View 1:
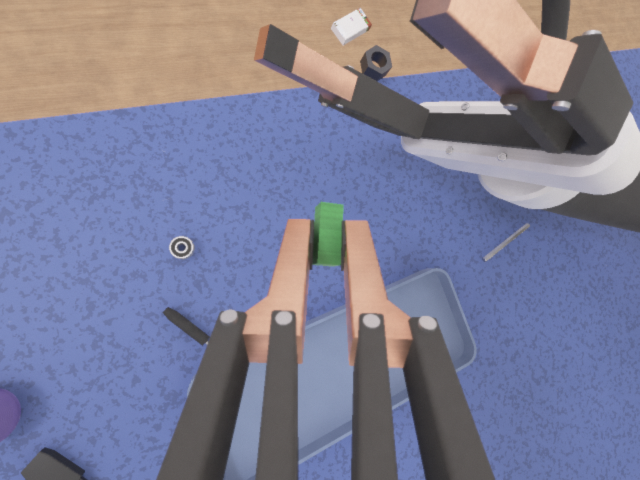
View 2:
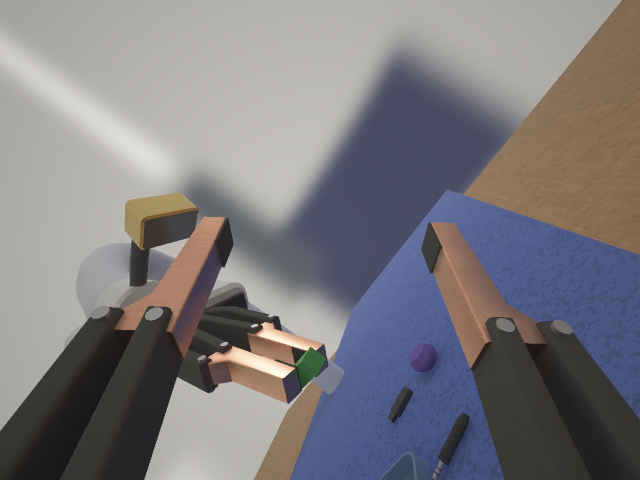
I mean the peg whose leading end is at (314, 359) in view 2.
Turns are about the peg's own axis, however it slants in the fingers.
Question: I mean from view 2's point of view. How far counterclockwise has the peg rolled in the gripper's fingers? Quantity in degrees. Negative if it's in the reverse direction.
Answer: 16

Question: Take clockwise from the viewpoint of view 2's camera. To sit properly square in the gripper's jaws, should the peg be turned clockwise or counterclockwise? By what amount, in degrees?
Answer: Clockwise, 16°
